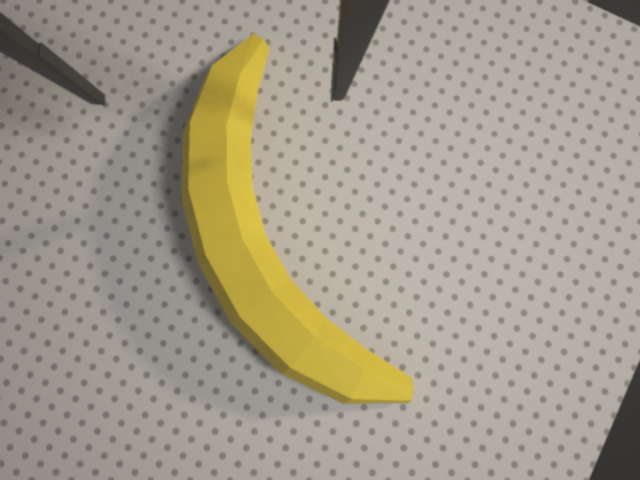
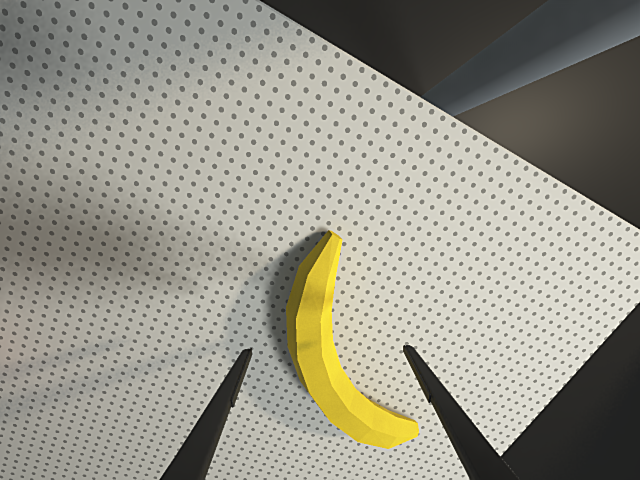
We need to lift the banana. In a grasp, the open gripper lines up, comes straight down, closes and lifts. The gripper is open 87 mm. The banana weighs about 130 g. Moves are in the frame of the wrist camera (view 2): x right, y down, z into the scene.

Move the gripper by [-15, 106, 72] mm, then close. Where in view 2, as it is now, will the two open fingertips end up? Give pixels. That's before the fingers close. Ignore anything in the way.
[257, 437] and [358, 434]

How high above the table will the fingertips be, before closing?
15 mm

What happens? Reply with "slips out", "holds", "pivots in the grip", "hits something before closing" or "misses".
hits something before closing
